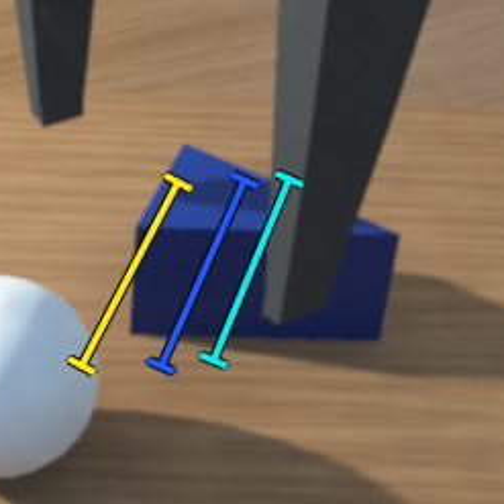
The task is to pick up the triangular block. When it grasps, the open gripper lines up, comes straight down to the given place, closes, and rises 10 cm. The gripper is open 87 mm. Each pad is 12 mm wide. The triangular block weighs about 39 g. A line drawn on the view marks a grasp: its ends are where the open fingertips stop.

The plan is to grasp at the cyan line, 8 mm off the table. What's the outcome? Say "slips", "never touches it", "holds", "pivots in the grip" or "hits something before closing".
holds
